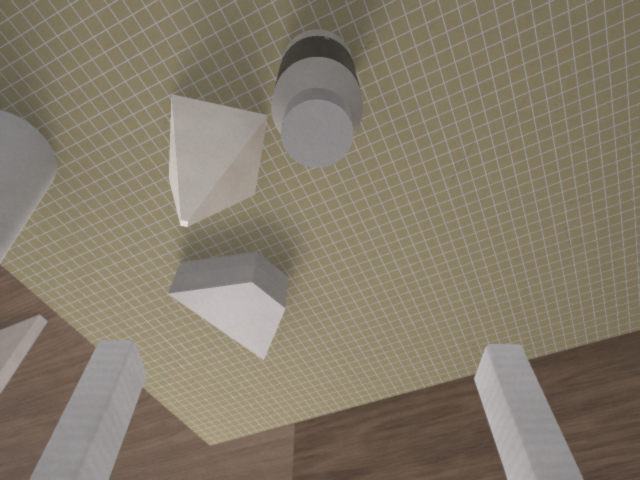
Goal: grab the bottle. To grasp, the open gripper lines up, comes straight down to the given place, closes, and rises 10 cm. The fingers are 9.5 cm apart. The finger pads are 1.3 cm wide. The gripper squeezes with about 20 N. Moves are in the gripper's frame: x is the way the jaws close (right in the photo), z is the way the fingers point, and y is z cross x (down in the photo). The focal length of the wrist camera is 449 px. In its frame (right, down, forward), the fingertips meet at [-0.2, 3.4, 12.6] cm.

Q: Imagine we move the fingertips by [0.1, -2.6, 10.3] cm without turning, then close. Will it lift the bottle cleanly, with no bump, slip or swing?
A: Yes

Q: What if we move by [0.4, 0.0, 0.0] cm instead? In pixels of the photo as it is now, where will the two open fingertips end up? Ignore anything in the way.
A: [157, 359] and [494, 362]

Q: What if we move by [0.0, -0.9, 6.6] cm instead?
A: [190, 205] and [435, 209]

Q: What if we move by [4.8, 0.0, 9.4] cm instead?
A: [315, 191] and [524, 194]

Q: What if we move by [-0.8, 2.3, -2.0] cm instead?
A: [107, 470] and [452, 473]

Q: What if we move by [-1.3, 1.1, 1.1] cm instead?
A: [118, 354] and [419, 357]

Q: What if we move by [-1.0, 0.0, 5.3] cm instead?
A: [158, 244] and [411, 247]
